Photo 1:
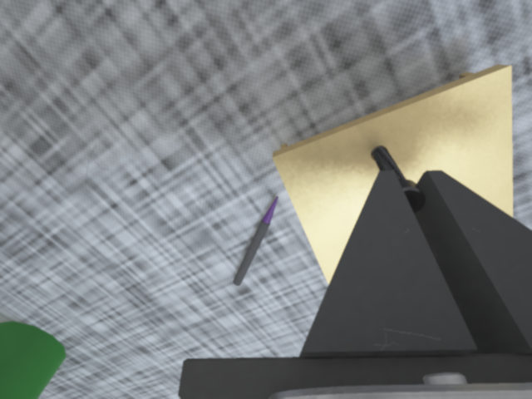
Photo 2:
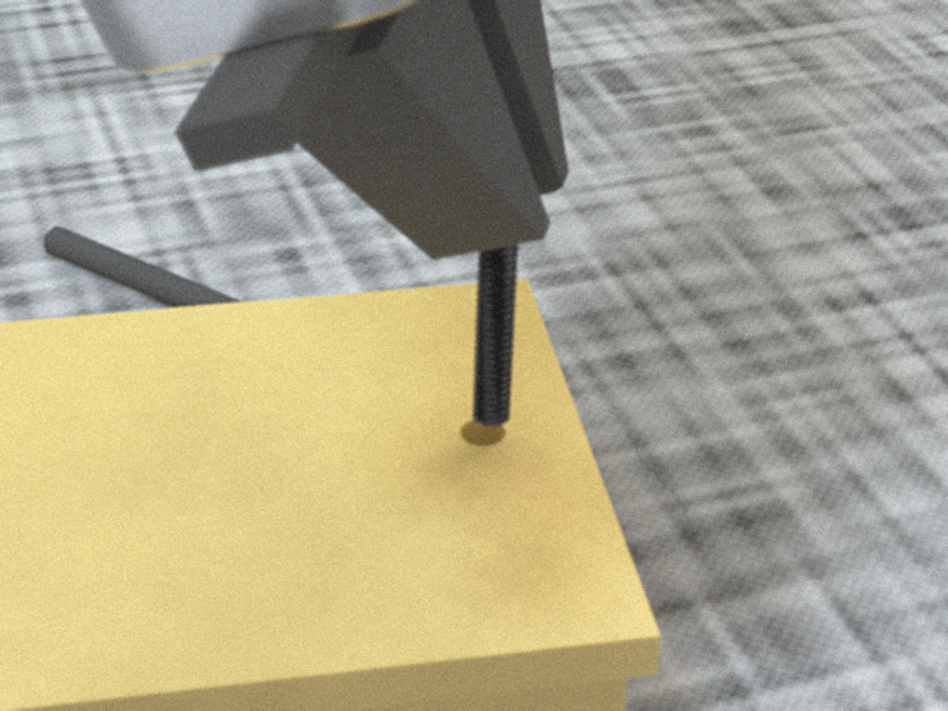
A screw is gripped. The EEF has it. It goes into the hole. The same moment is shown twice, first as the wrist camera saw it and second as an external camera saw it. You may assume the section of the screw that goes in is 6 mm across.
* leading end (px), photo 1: (380, 153)
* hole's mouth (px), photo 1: (379, 153)
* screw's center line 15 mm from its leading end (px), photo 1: (388, 167)
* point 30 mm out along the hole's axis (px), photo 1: (406, 186)
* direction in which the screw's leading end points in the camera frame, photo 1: [0.16, -0.49, 0.86]
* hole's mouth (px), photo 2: (482, 432)
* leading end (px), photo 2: (490, 417)
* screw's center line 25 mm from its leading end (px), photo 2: (497, 268)
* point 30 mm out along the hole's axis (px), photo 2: (485, 262)
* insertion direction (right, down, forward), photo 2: [-0.02, 0.83, 0.56]
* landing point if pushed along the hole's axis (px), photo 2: (490, 430)
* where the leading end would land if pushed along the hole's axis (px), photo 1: (378, 151)
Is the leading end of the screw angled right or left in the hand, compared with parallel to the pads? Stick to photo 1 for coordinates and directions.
right
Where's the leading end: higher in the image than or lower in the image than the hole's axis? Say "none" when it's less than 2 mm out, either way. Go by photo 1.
none
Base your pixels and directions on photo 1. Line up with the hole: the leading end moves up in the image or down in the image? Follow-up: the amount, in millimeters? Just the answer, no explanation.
down, 1.1 mm
